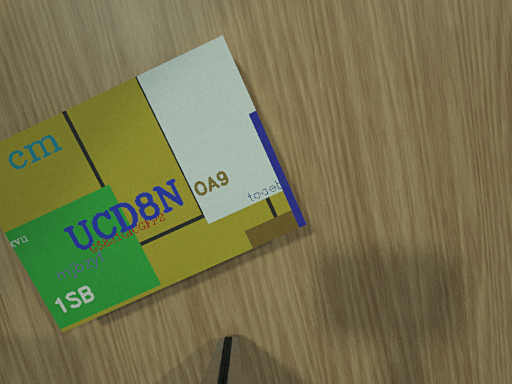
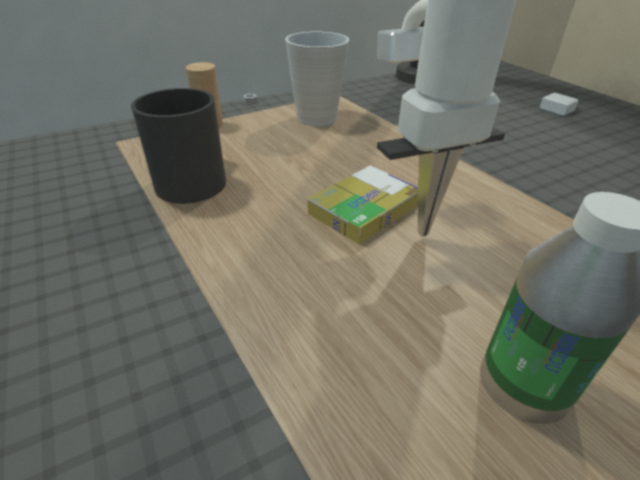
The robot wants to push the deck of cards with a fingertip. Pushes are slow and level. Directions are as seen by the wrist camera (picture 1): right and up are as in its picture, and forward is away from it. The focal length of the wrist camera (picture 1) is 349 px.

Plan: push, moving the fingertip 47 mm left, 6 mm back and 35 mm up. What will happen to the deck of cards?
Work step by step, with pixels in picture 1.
The push goes from [228, 344] to [107, 260].
In picture 1, it goes mostly left.
The center of mass is at [146, 189].
The push's line passes below the center of mass.
Pushing left, below the center of mass, turns it clockwise.
Answer: It slides, and turns clockwise by about 20° (seen from above).
